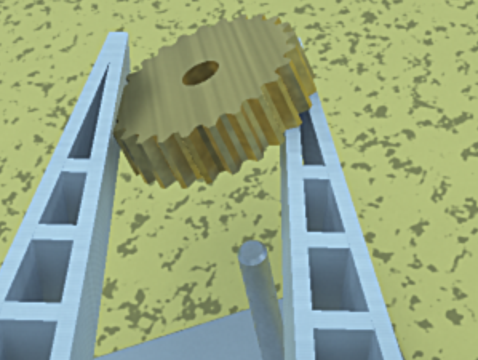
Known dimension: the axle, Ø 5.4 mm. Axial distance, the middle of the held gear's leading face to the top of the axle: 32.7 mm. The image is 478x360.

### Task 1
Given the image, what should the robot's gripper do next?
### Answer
Tilt the held gear's back end 12° to the right and 12° nearer to the camera, pivoting on its lower end. Shift the held gear 0.7 mm further from the camera. Then slide it straight on.
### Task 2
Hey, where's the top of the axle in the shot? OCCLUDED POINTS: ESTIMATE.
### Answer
[251, 250]
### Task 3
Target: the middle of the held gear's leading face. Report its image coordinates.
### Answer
[222, 115]
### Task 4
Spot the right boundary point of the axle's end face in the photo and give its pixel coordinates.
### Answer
[262, 247]
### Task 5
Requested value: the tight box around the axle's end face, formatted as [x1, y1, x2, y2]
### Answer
[240, 240, 262, 259]
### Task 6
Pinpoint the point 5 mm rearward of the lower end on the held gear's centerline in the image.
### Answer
[209, 90]
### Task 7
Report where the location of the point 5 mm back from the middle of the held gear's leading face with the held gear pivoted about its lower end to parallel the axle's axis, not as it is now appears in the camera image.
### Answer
[216, 92]
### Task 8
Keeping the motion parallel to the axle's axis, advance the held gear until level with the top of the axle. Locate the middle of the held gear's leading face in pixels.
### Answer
[253, 253]
